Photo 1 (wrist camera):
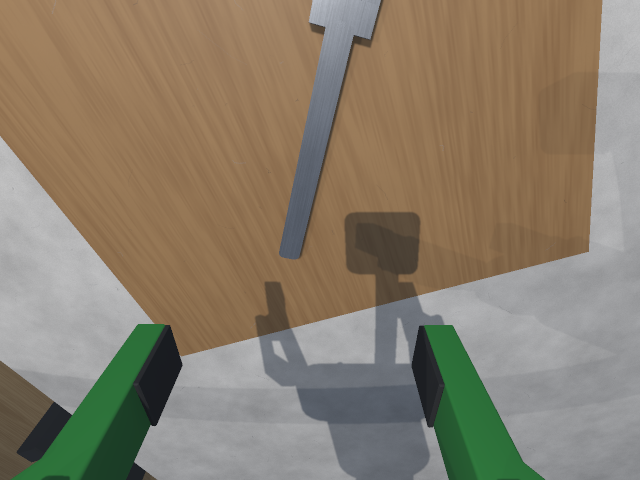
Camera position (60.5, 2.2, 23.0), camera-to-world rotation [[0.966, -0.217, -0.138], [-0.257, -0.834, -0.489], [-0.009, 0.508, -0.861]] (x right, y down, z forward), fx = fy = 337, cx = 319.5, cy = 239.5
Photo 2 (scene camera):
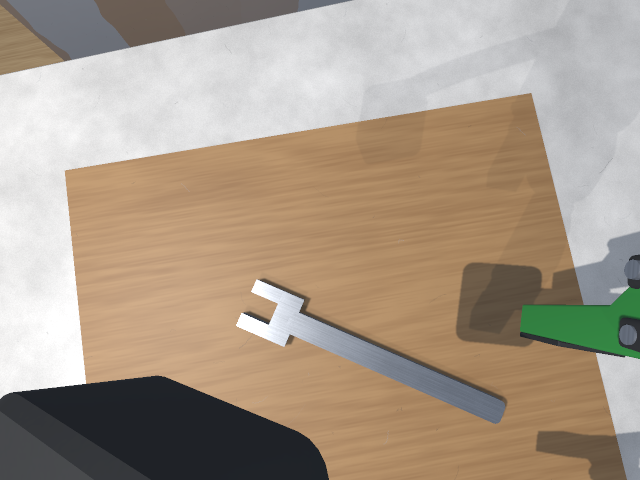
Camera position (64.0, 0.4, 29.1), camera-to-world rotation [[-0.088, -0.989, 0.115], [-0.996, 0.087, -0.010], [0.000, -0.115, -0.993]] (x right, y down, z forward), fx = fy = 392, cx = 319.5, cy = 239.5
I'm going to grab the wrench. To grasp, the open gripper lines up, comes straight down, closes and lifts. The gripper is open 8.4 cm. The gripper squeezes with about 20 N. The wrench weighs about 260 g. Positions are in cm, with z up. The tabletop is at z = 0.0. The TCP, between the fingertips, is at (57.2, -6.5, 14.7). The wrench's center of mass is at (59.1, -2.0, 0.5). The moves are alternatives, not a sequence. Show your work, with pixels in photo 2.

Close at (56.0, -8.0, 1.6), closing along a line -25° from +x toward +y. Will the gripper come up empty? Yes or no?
Open fingertips: (435, 454) and (473, 333)
Their height above the table: 1.6 cm
Way in: clear.
Between the pads: nothing. They close 0.7 cm short of it.
Answer: Yes

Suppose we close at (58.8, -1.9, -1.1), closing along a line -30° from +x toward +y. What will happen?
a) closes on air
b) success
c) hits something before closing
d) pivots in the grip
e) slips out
Open fingertips: (332, 404) and (379, 300)
Their height above the table: -1.1 cm
Way in: a finger hits the table at (369, 295).
Answer: c
